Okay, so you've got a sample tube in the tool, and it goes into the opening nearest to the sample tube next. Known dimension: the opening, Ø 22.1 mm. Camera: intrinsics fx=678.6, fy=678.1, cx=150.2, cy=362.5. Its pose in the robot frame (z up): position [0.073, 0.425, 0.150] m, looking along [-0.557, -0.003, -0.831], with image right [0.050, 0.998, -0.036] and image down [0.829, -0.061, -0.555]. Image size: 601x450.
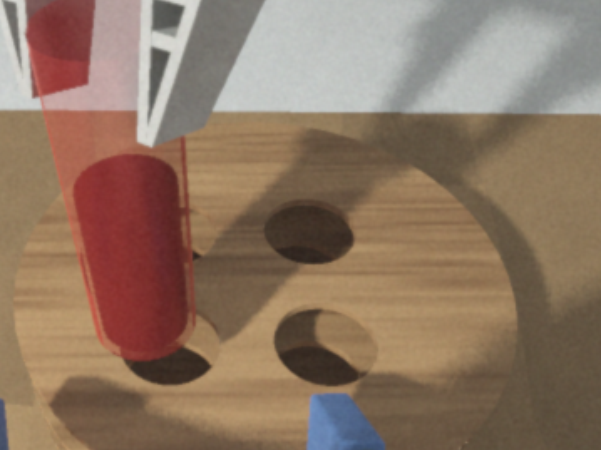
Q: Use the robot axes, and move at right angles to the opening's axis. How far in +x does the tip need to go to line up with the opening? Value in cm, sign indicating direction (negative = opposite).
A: -0.4
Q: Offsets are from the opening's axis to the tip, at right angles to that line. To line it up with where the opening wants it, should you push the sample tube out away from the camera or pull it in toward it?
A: Push out
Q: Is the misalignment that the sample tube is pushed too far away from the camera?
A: No
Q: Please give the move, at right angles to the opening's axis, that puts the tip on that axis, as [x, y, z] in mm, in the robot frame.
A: [-3.9, 5.0, 0.0]
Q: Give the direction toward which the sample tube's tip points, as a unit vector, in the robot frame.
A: [0.08, 0.05, -1.00]
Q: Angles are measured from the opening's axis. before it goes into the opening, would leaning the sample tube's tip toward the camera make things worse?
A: yes
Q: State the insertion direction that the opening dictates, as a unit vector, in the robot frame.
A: [0.00, 0.00, -1.00]
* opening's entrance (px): (170, 342)
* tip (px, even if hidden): (145, 324)
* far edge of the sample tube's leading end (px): (144, 291)
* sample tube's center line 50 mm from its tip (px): (111, 91)
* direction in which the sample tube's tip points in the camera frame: [0.09, 0.62, 0.78]
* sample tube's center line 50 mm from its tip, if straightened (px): (130, 106)
